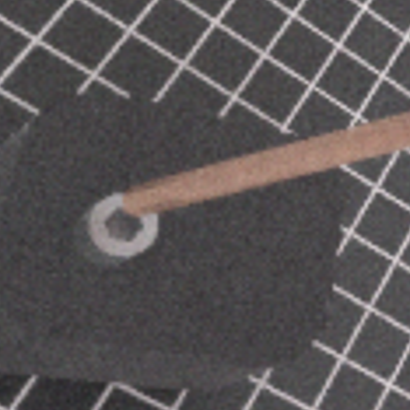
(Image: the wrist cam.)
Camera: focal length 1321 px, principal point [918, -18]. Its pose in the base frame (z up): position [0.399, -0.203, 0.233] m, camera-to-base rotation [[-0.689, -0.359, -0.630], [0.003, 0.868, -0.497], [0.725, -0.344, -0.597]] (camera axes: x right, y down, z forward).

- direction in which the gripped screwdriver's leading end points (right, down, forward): [-0.92, 0.24, 0.31]
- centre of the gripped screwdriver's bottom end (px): [134, 202]
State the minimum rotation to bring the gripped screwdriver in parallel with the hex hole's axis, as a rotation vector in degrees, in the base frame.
[-3, 20, 0]
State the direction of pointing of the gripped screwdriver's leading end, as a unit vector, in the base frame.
[0.35, 0.05, -0.94]
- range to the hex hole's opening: 21.9 cm
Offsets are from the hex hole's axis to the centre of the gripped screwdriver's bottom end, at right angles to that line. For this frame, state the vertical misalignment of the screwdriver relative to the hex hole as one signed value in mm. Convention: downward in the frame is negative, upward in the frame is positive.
+1 mm
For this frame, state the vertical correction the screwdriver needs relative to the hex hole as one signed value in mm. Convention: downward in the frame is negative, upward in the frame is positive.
-1 mm
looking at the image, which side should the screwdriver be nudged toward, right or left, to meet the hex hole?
right
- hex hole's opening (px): [124, 224]
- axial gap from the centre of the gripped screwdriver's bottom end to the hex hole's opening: 7 mm
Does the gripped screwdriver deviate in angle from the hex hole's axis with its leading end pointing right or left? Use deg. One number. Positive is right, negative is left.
-20
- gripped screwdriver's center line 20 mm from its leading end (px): [245, 173]
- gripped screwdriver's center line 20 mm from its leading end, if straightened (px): [192, 163]
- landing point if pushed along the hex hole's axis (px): [115, 214]
